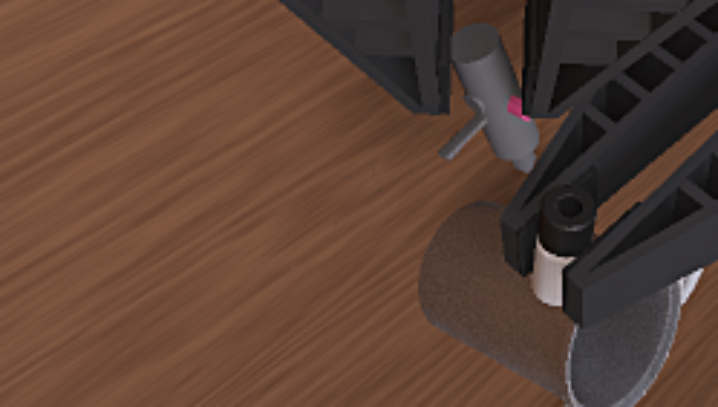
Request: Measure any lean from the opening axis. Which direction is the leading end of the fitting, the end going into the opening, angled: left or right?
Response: right

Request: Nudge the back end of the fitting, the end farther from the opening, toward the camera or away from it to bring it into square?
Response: Away from it

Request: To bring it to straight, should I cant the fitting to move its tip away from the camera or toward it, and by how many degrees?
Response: Tip toward the camera, 3°

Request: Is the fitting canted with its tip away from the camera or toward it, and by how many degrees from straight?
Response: Tip away from the camera, 3°

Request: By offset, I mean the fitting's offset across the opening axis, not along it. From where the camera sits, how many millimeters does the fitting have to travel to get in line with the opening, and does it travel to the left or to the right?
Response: 7.6 mm, to the right
